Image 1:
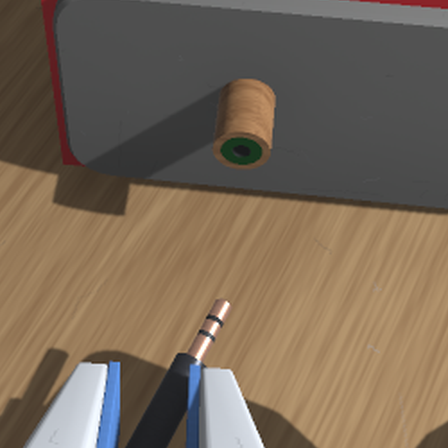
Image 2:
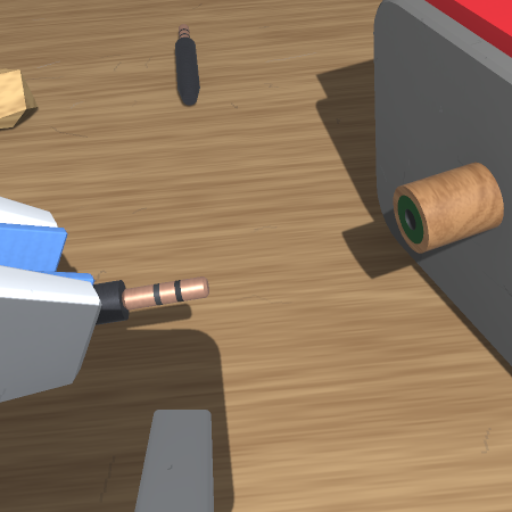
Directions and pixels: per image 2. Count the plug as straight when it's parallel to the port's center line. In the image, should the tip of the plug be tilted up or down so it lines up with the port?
up
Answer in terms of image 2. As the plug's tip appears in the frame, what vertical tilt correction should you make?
Tip tilted up
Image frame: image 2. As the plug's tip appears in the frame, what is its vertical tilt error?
Tip tilted down
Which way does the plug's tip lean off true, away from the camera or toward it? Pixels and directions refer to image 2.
Toward
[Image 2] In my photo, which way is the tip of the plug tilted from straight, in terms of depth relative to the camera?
Toward the camera
